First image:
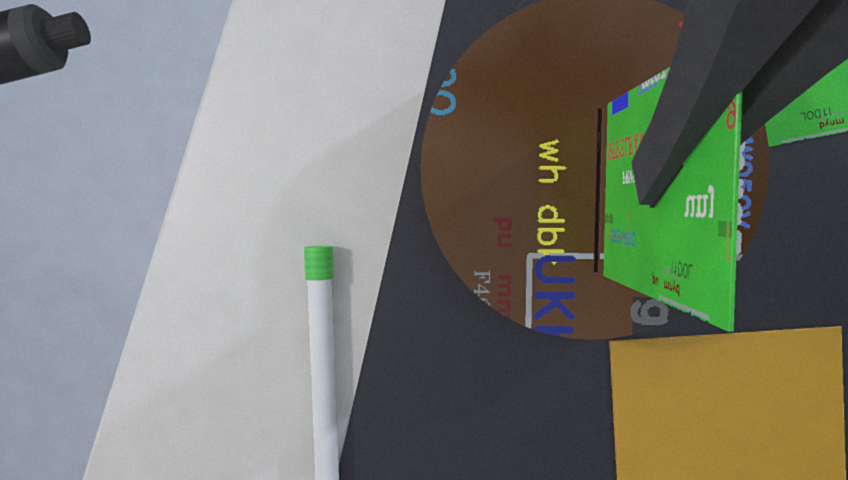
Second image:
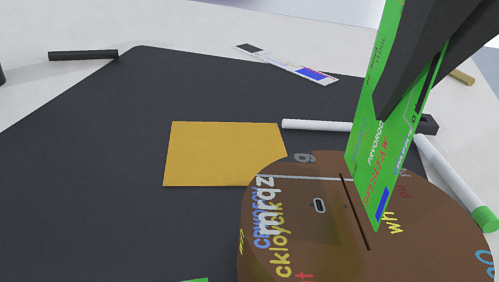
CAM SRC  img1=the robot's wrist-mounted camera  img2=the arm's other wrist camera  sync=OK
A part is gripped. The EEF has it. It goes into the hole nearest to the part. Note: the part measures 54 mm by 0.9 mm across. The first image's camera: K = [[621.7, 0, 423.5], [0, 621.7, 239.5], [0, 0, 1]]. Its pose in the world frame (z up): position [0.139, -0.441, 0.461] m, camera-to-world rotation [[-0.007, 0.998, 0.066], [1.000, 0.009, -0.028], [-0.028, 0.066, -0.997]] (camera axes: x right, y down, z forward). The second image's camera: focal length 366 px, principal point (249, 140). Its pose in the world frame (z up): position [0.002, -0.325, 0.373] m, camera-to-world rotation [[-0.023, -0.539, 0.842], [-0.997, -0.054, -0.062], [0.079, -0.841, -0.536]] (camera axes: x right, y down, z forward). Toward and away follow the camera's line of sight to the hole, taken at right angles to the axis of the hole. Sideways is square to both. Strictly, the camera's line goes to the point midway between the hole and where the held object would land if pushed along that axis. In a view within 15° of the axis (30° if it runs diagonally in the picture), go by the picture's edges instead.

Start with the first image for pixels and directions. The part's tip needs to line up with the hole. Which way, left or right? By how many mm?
0.0 mm
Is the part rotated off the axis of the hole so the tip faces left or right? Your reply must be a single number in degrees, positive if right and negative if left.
0
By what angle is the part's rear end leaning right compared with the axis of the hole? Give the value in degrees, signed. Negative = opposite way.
0
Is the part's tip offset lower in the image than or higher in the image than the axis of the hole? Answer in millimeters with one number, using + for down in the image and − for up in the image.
-0.1
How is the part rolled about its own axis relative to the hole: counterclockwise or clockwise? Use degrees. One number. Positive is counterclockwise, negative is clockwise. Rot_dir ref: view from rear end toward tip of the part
0
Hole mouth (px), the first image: (598, 191)
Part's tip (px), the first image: (606, 190)
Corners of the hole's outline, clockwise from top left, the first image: (598, 111), (602, 111), (598, 269), (594, 269)
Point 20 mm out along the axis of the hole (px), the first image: (615, 190)
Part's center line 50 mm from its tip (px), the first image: (663, 186)
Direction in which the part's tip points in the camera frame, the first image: [0.03, -0.06, 1.00]
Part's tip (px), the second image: (358, 190)
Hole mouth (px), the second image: (352, 206)
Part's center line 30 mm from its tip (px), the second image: (374, 137)
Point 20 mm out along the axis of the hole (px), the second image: (362, 174)
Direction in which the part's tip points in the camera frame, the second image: [-0.08, 0.84, 0.54]
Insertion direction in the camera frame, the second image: [-0.08, 0.84, 0.54]
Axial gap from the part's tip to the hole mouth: 10.8 mm
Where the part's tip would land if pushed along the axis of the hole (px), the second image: (352, 206)
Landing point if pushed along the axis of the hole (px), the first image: (598, 191)
